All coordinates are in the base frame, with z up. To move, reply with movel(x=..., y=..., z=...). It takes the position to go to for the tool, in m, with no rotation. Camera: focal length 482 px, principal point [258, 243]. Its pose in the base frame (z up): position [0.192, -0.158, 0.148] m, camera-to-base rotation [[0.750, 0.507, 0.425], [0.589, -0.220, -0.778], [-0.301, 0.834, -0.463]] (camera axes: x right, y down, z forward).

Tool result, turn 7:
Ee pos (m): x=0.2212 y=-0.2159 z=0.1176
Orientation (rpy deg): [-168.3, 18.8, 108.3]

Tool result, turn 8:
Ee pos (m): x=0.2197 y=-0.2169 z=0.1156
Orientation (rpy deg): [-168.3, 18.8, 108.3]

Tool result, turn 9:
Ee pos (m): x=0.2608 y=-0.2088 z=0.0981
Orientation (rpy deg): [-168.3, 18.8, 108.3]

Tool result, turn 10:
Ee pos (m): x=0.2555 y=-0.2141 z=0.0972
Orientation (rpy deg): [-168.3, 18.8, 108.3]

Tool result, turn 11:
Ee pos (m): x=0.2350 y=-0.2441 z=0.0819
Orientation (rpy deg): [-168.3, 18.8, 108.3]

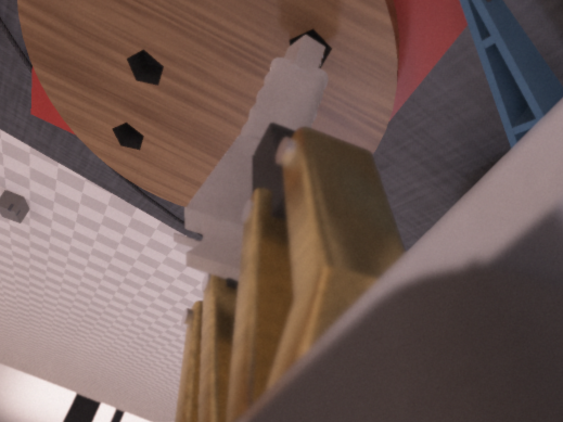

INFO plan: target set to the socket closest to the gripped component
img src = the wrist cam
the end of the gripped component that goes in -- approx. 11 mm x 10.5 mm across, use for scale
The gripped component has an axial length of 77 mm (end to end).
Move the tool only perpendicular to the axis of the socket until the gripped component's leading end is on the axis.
movel(x=0.2354, y=-0.2440, z=0.0819)

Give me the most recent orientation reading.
[-168.3, 18.8, 108.3]

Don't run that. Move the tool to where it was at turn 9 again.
movel(x=0.2608, y=-0.2088, z=0.0981)
